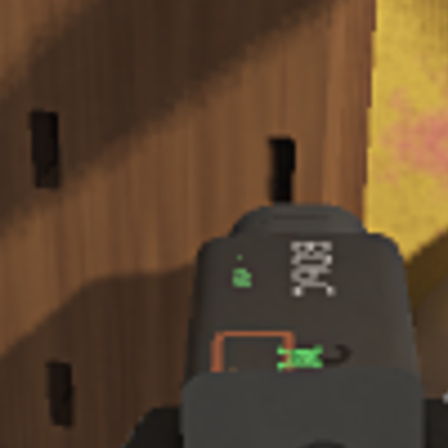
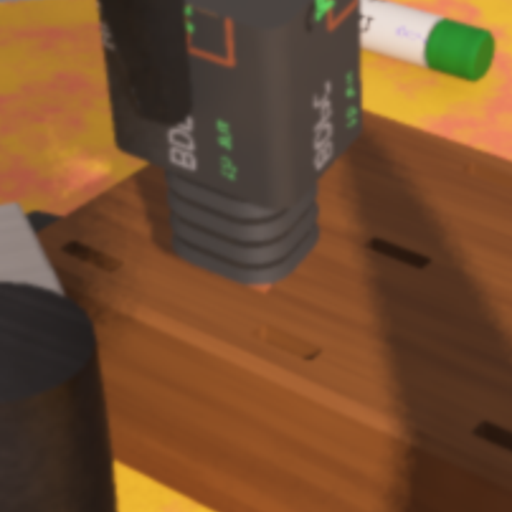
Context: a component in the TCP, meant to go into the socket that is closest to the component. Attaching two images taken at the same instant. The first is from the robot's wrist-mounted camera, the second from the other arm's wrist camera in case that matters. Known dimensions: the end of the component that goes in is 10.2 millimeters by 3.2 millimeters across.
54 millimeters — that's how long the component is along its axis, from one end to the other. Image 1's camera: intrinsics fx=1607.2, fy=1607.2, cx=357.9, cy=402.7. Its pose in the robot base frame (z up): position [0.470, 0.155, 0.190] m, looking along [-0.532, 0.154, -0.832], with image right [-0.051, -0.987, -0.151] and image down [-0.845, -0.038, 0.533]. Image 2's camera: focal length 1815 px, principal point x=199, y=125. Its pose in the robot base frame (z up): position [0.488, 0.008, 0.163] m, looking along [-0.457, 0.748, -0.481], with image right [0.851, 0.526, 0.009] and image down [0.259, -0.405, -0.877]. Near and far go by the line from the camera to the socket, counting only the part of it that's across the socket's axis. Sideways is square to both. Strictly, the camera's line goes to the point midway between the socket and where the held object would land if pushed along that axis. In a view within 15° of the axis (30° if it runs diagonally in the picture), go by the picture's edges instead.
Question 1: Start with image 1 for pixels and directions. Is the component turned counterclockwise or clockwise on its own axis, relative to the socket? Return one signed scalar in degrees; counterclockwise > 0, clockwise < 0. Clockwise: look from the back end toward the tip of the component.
3
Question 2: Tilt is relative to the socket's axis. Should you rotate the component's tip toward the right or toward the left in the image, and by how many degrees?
Toward the right, 9°
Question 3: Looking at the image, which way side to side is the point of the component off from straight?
Left
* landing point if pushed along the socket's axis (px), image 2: x=246, y=347
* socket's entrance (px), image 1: x=279, y=176
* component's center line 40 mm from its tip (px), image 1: x=303, y=423
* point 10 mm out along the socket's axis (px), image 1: x=263, y=211
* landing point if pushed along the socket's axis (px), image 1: x=315, y=206
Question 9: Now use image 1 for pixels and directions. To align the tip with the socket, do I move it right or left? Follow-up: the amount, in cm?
left, 0.6 cm
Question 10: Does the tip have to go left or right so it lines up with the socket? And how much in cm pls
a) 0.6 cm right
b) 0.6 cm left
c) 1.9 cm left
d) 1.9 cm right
b
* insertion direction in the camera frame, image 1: [0.15, -0.53, 0.83]
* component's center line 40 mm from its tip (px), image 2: x=232, y=48
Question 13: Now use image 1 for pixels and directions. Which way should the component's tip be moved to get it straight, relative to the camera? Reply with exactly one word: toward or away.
toward
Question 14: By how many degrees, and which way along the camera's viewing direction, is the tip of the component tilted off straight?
6° away from the camera
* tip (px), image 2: x=248, y=279
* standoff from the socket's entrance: 1.2 cm
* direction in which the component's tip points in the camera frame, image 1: [-0.04, -0.51, 0.86]
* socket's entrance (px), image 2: x=286, y=341
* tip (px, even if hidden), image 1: x=298, y=249
